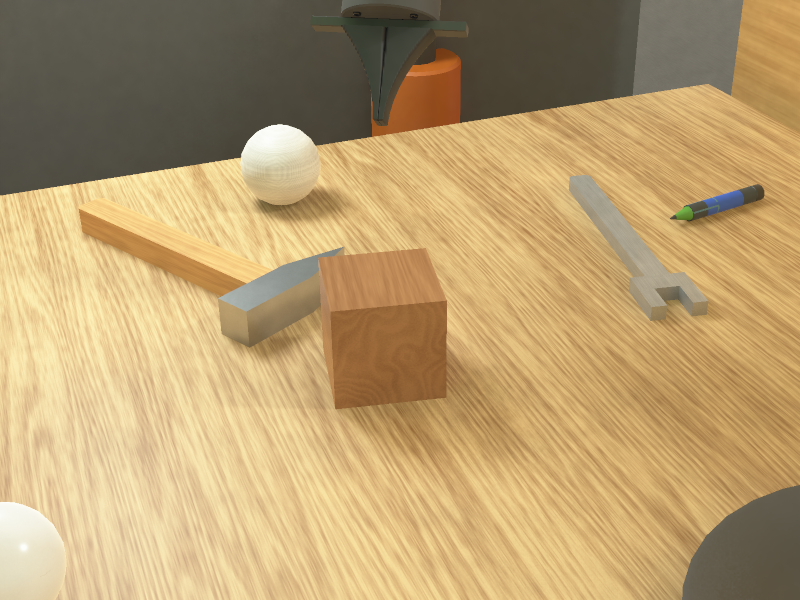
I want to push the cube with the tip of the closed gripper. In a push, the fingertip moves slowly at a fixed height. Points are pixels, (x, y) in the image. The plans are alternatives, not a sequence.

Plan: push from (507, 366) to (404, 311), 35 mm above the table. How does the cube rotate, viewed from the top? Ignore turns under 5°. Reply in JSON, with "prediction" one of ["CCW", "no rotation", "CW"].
{"prediction": "CCW"}

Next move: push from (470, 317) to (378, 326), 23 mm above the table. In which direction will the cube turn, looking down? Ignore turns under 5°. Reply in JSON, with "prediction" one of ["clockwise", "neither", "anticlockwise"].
{"prediction": "anticlockwise"}

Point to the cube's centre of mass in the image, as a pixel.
(381, 326)

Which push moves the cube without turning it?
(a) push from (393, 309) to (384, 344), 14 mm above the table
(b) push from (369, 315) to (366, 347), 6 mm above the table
(a)
